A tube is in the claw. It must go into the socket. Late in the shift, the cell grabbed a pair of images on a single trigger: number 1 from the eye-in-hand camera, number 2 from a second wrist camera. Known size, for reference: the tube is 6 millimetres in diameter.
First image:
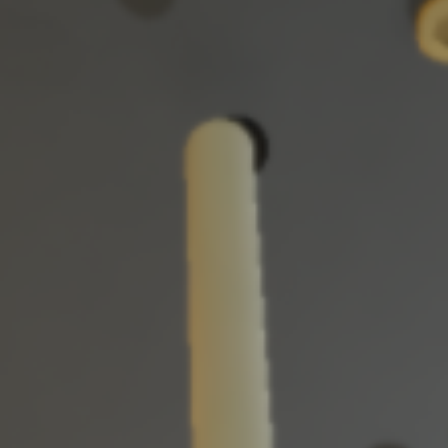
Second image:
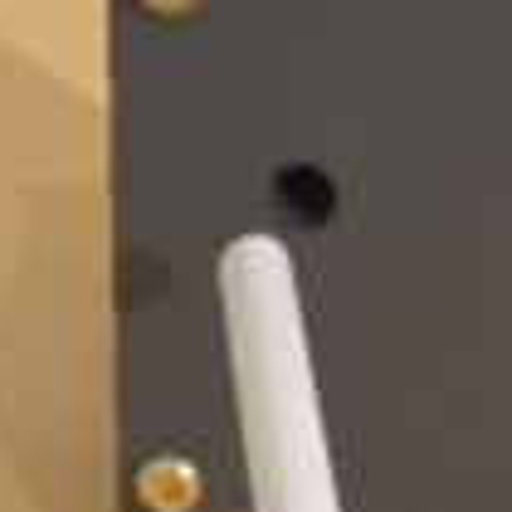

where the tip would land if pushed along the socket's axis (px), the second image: [266, 216]

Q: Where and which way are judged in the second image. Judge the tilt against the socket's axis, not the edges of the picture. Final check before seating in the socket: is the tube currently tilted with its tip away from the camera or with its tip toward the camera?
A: It is tilted with its tip 3° away from the camera.

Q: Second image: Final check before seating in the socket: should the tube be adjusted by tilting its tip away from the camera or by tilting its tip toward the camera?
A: It should be adjusted by tilting its tip 3° toward the camera.
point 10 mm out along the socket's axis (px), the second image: [290, 249]
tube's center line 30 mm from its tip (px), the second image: [285, 452]
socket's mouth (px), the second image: [302, 197]
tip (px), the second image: [254, 268]

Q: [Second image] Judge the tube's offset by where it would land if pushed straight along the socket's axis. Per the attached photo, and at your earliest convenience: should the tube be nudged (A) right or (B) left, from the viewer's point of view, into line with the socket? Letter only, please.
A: A
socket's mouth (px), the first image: [235, 149]
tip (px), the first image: [218, 151]
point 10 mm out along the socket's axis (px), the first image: [239, 186]

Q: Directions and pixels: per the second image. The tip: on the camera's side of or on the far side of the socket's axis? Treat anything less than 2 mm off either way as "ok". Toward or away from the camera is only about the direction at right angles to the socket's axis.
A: far side
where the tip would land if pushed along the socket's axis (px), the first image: [216, 115]
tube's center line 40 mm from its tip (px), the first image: [231, 426]

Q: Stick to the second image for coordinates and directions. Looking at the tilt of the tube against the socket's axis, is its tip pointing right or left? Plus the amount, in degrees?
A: left, 11°

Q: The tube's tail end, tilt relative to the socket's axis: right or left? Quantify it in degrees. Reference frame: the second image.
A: right, 11°
